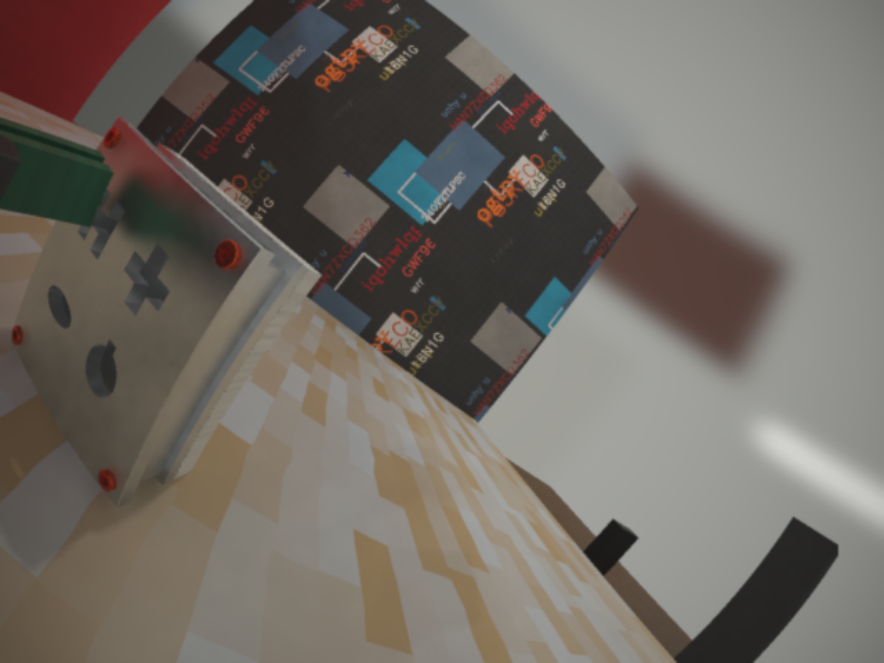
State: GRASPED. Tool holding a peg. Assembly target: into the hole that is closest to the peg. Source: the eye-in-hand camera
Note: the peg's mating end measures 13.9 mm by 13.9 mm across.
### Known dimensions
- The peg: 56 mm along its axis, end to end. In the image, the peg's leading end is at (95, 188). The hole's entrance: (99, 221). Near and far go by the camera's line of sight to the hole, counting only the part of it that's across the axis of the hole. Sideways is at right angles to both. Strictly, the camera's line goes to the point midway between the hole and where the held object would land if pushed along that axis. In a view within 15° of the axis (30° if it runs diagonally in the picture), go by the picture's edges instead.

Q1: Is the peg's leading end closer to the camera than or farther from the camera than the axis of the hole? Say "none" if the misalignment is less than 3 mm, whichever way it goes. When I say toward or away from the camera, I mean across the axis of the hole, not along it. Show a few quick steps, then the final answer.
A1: Tip at (95, 188), hole at (99, 221)
Gap along the axis ≈ 6.4 mm
Pushed straight in, it lands at (113, 195)
Its miss has a component of 3.6 px closer to the camera
Scale that way ≈ 2.14 px/mm
Offset = 3.6 / 2.14 = 1.7 mm
So: none
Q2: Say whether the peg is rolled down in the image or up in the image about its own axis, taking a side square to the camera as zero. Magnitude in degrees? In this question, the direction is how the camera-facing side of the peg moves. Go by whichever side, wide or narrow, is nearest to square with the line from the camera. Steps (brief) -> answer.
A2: Across its tip, its midline runs from (85, 212) to (107, 163)
Square to the camera, that would run from (87, 214) to (104, 161)
So it's rolled about 19° down in the image
So: Down, 19°
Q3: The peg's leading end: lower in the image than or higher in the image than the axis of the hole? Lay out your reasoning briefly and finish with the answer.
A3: Tip at (95, 188), hole at (99, 221)
Gap along the axis ≈ 6.4 mm
Pushed straight in, it lands at (113, 195)
Its miss has a component of 29.0 px up in the image
Scale that way ≈ 4.07 px/mm
Offset = 29.0 / 4.07 = 7.1 mm
So: Higher
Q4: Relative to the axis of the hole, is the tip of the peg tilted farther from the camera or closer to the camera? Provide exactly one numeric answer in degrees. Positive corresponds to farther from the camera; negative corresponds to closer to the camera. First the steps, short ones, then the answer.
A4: If it were straight, the peg would be seen about 55° from end-on
It's seen about 67° from end-on
Its tail end leans 67 - 55 = 12° farther from the camera, so its tip points closer to the camera
So: -12
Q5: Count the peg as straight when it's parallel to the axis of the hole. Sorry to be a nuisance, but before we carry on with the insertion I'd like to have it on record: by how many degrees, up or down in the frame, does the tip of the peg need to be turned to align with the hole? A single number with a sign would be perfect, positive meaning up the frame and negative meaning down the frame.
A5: -5°
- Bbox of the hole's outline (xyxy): [77, 187, 124, 256]
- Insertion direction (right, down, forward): [0.02, 0.01, 1.00]
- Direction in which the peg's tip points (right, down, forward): [0.24, 0.00, 0.97]
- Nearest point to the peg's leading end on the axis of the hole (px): (81, 215)
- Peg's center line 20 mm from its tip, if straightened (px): (33, 162)
